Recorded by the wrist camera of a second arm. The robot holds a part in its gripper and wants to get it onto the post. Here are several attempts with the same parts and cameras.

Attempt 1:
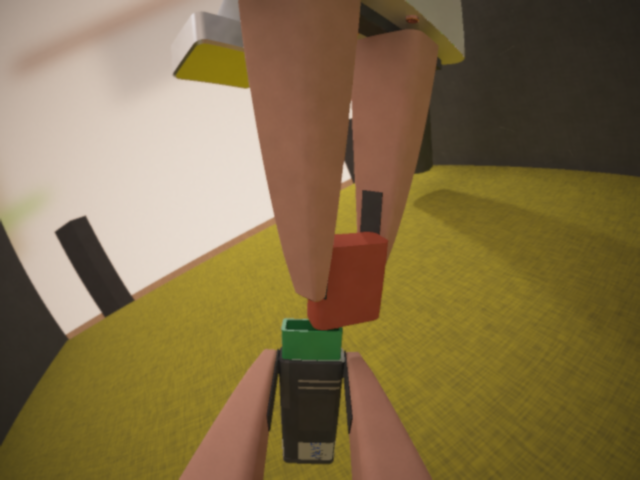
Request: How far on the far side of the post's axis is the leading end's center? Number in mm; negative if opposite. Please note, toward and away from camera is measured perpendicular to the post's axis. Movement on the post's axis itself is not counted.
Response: 6
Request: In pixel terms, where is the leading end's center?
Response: (343, 316)
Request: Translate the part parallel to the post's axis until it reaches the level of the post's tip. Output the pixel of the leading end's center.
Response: (343, 318)

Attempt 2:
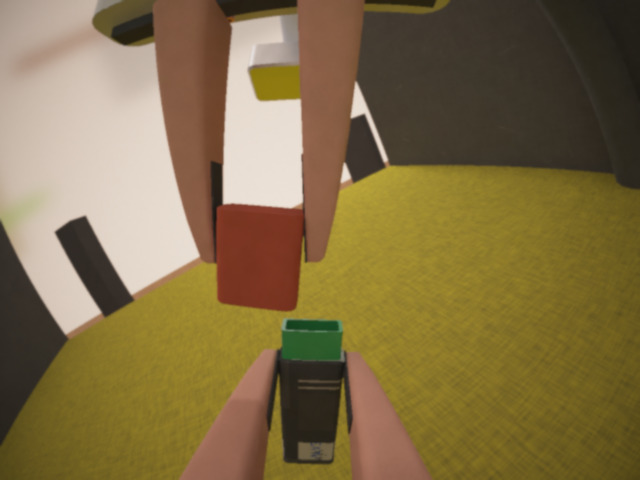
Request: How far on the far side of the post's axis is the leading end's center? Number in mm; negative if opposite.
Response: -3
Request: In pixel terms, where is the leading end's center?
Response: (258, 299)
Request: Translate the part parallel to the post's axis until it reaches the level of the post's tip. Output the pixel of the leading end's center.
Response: (259, 329)

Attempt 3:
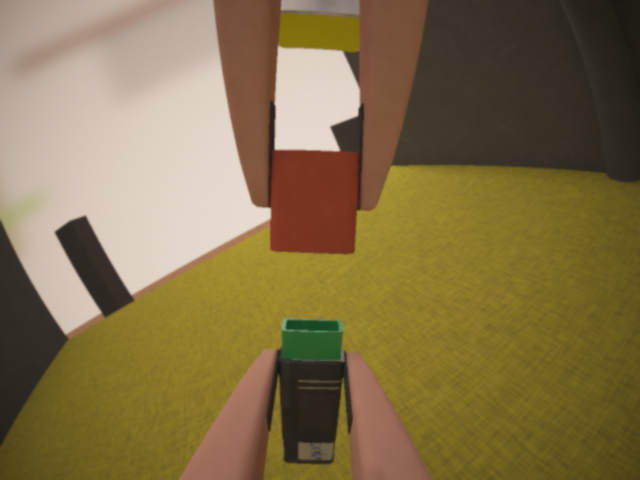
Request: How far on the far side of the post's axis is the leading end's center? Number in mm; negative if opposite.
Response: -2
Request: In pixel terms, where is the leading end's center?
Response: (312, 249)
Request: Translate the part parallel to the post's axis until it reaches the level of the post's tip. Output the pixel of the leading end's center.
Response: (310, 328)

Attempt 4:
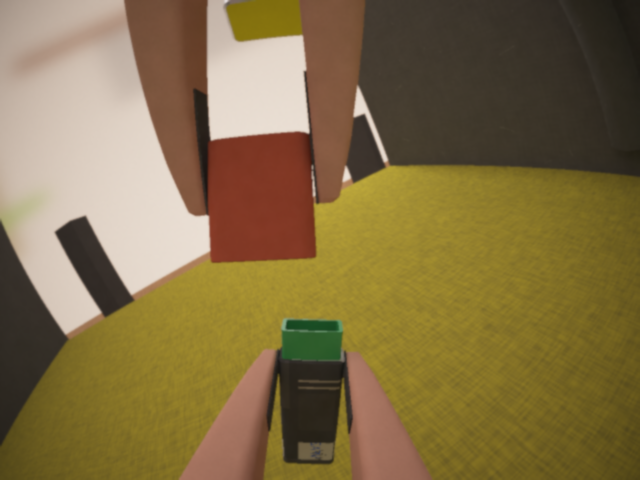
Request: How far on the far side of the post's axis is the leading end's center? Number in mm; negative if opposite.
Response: -22
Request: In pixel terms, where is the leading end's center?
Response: (264, 259)
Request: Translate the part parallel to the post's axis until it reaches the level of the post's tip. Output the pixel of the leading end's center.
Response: (268, 362)

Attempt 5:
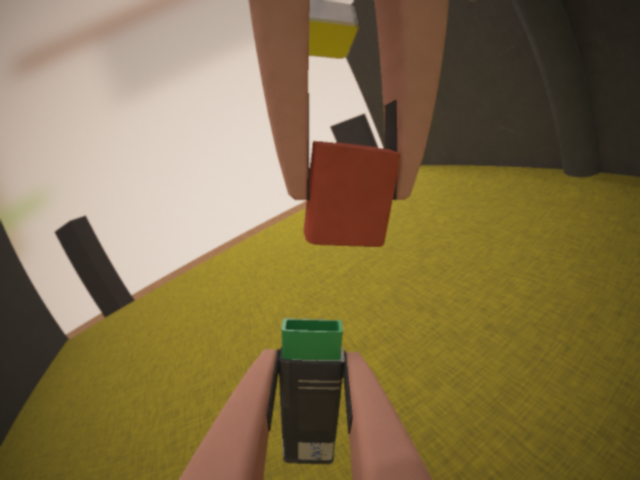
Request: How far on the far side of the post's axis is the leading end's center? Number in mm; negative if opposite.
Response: 3
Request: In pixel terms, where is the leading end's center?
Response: (343, 238)
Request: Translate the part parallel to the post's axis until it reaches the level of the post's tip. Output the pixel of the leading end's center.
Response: (338, 322)

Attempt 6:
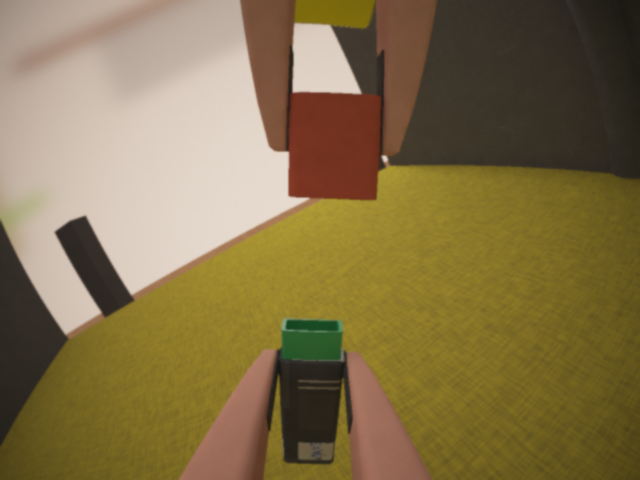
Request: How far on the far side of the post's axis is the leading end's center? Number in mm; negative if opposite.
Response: -3
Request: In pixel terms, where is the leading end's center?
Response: (332, 196)
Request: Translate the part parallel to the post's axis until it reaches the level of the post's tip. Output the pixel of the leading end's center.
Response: (326, 330)

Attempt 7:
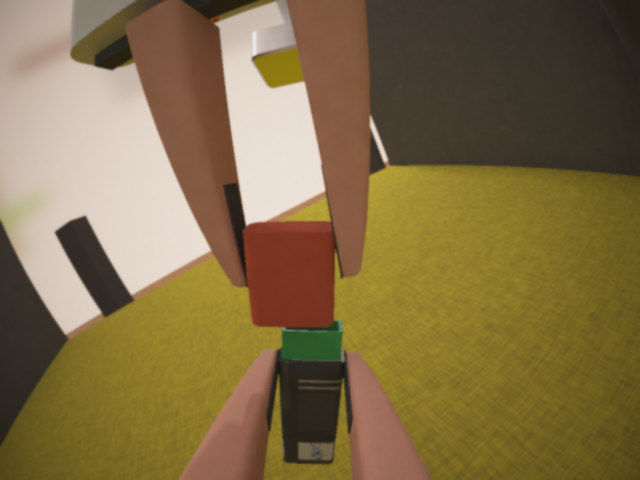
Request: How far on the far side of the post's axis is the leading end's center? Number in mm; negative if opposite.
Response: -7
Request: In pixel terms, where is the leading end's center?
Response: (293, 316)
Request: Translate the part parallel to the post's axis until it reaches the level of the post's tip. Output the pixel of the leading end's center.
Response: (293, 335)

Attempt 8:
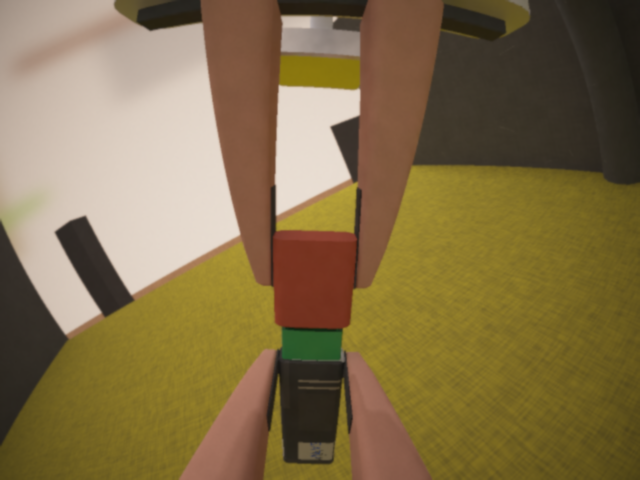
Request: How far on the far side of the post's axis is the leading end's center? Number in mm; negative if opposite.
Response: 0
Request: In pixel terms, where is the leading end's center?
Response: (312, 318)
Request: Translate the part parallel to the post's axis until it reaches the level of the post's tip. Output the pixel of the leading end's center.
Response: (312, 325)
